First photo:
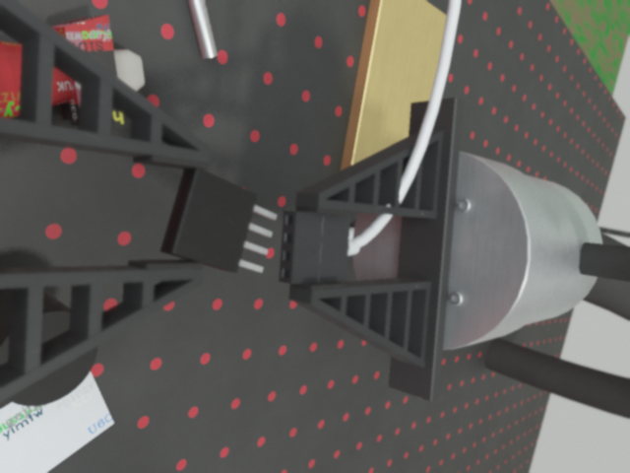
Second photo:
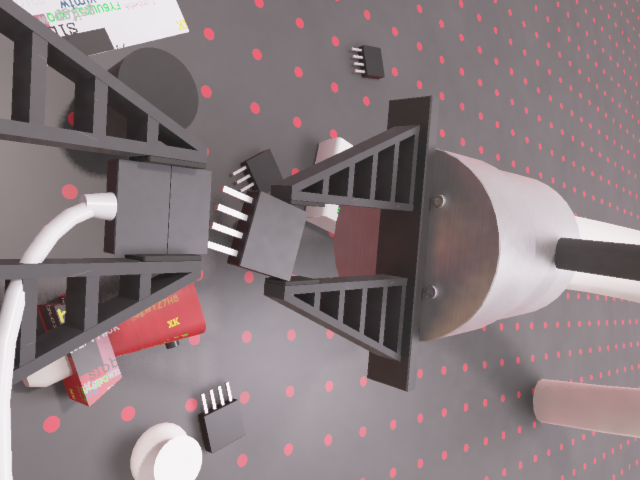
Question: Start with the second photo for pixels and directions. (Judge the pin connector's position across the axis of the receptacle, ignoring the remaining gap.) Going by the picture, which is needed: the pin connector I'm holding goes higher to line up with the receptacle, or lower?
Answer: higher
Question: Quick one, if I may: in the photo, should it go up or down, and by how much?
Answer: Up, 0.8 mm
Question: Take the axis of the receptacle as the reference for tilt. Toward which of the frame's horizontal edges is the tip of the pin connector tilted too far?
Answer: Toward the top edge
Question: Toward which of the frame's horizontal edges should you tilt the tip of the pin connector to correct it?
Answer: Toward the bottom edge
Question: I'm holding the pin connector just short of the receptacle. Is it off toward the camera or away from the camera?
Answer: It's off away from the camera.
